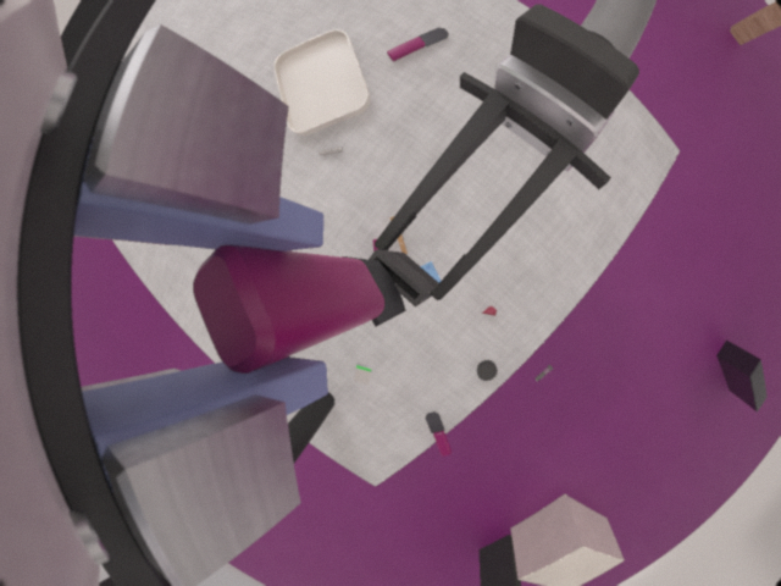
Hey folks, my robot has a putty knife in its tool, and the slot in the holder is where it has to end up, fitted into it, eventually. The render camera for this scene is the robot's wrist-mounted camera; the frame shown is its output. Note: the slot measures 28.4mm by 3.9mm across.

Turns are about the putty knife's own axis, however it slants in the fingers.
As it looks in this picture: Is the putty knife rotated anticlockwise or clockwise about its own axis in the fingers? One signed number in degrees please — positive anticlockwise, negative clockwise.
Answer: 29
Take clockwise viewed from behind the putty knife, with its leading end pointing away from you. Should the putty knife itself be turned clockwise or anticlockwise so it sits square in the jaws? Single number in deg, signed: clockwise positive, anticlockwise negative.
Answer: 29
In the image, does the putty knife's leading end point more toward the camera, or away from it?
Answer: Away
